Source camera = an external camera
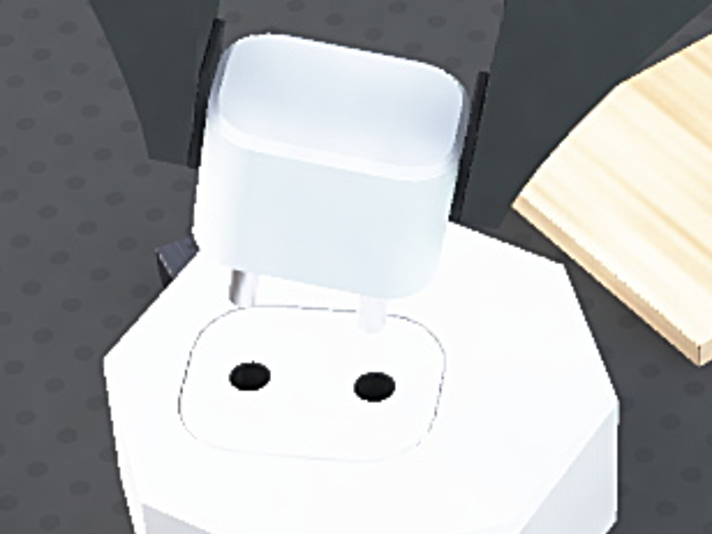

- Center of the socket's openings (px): (312, 381)
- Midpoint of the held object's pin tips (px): (306, 312)
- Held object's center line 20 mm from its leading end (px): (321, 217)
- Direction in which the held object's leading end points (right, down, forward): [-0.11, 0.63, 0.77]
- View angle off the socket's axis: 44°
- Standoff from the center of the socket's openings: 16.5 mm
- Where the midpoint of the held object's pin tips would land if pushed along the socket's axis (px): (312, 389)
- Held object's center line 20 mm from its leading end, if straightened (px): (297, 212)
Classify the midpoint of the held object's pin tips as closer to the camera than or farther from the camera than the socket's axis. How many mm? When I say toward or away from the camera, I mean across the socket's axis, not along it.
1.7 mm closer
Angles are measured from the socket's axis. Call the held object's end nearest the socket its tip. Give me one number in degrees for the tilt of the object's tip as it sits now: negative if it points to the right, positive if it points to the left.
+10°
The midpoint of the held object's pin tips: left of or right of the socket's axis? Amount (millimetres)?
0.0 mm
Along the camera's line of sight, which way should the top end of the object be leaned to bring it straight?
Away from the camera
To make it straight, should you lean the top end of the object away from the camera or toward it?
away
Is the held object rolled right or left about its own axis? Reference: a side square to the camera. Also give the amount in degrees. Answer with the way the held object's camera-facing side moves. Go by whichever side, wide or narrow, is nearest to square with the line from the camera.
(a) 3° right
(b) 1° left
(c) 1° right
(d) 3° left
d
